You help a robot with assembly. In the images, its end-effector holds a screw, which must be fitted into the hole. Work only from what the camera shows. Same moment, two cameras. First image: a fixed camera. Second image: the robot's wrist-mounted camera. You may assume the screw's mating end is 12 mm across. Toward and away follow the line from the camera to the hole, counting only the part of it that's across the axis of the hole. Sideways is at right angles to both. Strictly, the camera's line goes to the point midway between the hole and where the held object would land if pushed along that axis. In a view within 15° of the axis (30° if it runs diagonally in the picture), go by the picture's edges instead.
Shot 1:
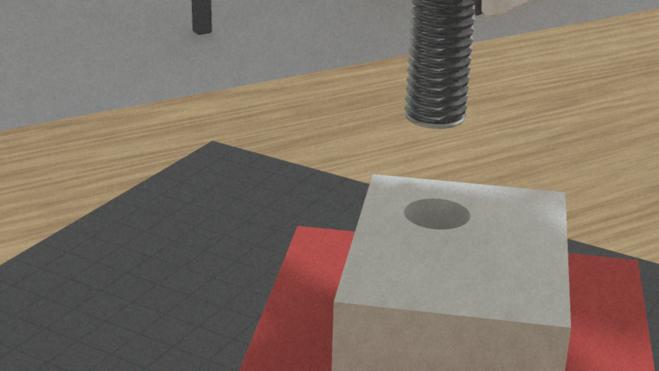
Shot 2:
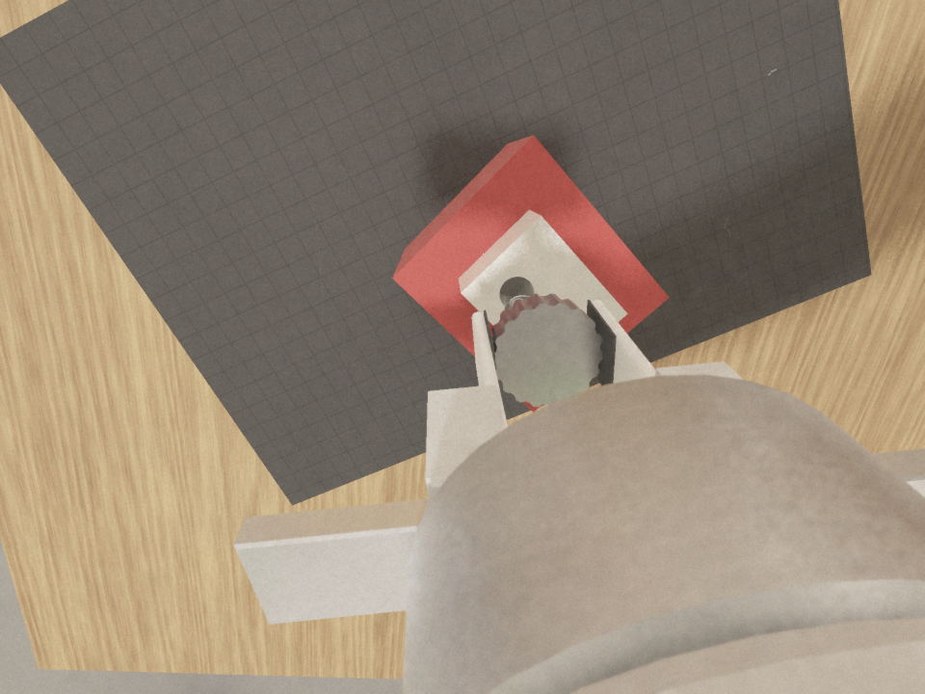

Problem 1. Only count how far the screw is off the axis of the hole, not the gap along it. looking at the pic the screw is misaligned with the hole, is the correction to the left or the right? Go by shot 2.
to the right
